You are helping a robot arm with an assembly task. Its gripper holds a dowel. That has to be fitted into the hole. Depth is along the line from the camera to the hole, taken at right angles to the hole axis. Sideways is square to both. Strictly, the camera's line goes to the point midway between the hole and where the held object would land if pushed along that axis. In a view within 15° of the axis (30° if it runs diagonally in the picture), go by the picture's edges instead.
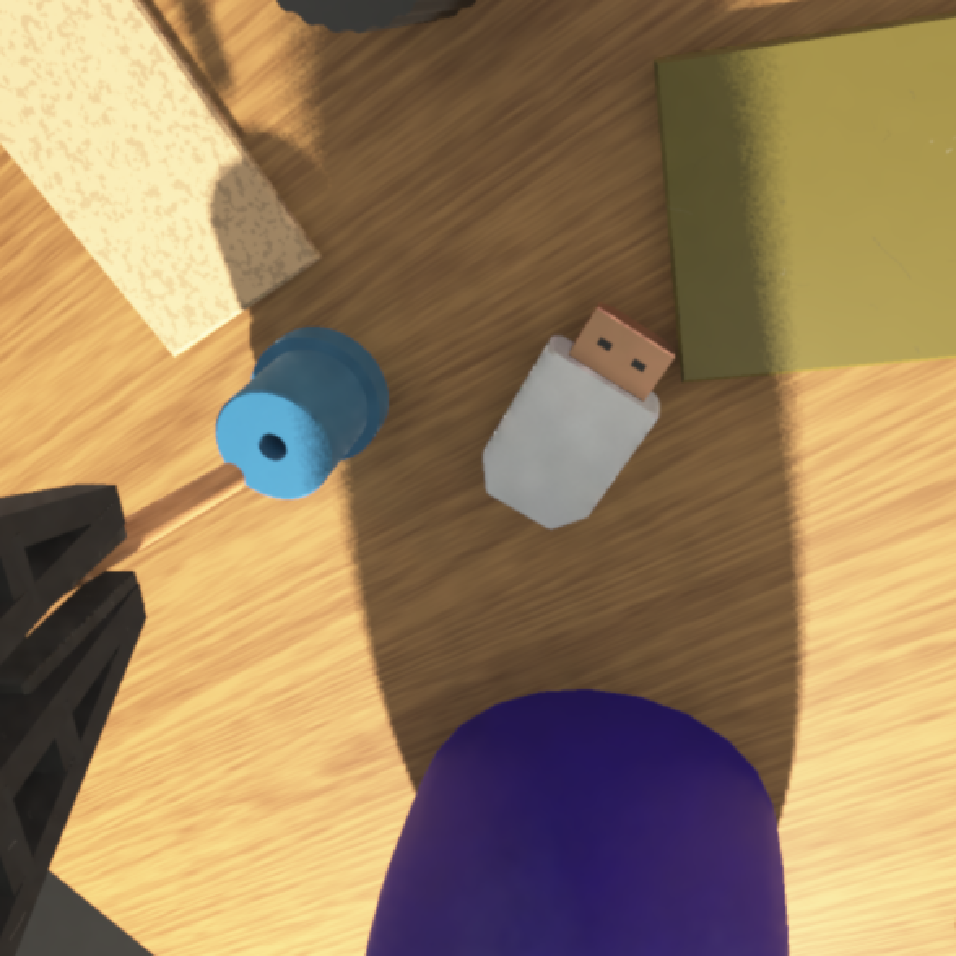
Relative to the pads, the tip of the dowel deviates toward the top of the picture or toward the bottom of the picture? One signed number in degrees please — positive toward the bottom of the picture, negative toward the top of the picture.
0

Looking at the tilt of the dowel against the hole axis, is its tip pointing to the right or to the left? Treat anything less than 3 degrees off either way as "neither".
right
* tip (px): (231, 476)
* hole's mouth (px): (272, 447)
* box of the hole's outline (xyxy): [258, 433, 286, 460]
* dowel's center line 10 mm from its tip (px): (187, 502)
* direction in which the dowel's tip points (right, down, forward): [0.26, -0.43, 0.87]
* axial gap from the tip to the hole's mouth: 10.1 mm
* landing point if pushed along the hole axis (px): (261, 446)
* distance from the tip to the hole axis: 1.8 mm
